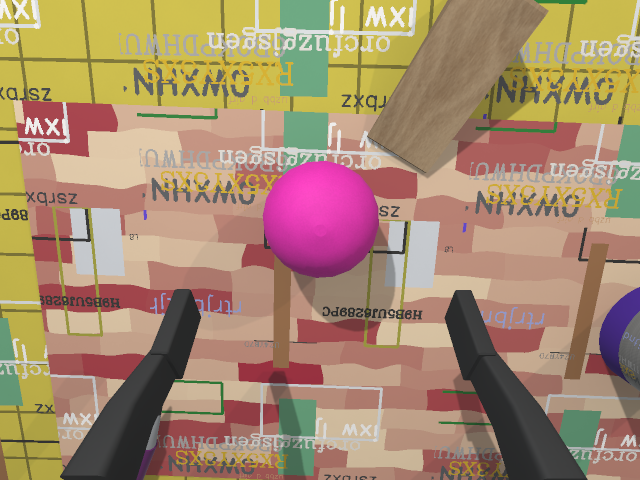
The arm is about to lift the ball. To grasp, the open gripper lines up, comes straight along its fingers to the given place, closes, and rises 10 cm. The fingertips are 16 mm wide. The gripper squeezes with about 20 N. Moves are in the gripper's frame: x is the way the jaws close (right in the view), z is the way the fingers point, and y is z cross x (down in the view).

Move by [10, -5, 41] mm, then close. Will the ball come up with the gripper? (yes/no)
yes
